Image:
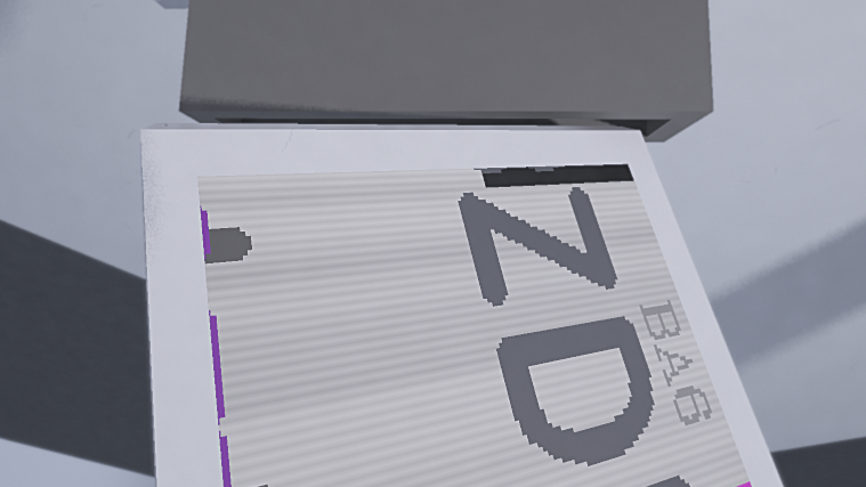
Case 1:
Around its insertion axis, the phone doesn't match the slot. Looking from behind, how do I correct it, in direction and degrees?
Counter-clockwise by 30°
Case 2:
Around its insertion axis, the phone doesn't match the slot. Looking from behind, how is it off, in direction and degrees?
Clockwise by 30°
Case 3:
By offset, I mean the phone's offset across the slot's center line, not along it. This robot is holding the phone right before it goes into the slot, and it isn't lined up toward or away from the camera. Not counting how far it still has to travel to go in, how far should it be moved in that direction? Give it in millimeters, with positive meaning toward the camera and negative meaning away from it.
-11.3 mm
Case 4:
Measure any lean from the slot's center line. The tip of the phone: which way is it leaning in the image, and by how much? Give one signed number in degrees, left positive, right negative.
14°
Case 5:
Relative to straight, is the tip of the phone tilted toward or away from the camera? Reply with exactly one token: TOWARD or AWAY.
AWAY
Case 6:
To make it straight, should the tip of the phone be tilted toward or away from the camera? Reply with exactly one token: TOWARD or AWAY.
TOWARD
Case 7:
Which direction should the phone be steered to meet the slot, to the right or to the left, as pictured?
It should be steered to the right.
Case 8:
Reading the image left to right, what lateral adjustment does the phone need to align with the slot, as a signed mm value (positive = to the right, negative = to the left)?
+1.2 mm
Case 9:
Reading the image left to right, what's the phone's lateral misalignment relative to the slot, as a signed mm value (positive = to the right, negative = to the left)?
-1.2 mm
